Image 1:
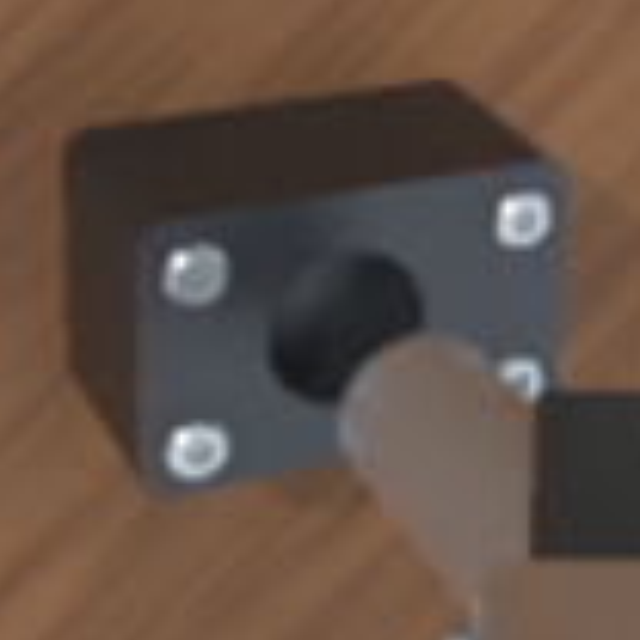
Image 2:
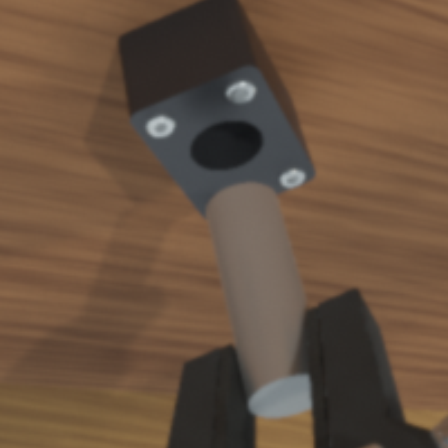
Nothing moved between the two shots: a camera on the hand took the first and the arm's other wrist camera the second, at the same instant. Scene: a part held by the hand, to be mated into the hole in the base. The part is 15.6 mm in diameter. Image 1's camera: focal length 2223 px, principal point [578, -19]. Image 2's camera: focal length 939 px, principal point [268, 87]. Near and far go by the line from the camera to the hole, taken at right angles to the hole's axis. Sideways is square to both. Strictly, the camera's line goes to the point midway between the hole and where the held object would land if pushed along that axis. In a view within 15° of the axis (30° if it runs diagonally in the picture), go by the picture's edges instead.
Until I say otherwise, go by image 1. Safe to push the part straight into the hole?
Yes. It's lined up and straight, so slide it straight in.
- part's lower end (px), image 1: [416, 409]
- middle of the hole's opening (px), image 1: [346, 328]
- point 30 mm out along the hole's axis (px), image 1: [477, 475]
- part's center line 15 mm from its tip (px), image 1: [488, 488]
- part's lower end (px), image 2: [241, 206]
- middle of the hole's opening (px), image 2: [226, 146]
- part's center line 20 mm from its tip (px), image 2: [262, 285]
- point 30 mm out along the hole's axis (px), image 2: [254, 255]
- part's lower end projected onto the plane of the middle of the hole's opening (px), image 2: [226, 145]
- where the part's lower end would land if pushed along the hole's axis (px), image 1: [345, 329]
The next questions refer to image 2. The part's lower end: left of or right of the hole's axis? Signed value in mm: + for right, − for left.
0
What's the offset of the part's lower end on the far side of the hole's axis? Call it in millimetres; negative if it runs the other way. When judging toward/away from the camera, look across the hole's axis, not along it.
0
